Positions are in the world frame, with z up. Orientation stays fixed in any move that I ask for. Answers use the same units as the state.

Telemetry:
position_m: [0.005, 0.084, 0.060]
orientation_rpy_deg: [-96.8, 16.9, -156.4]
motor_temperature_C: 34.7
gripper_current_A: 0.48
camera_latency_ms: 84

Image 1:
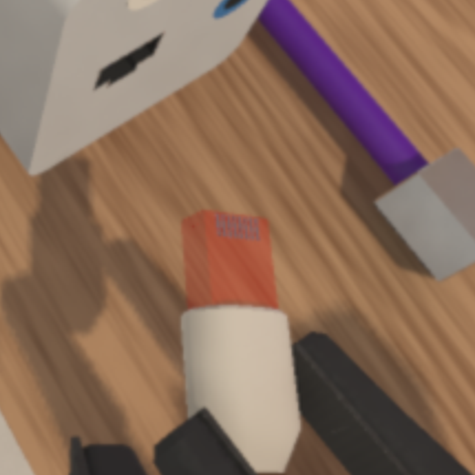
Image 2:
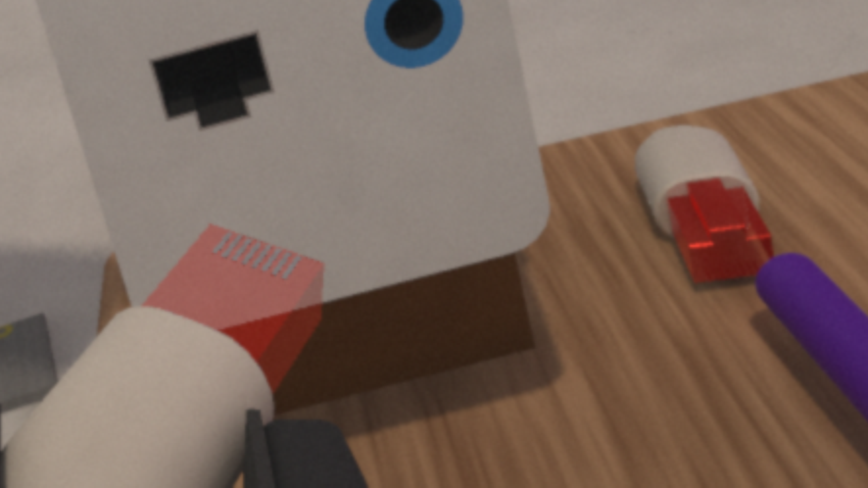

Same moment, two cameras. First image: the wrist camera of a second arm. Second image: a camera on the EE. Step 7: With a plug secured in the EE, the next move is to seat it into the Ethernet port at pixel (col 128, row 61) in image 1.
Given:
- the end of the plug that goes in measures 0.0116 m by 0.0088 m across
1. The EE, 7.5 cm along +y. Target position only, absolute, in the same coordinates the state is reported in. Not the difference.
[0.005, 0.159, 0.060]
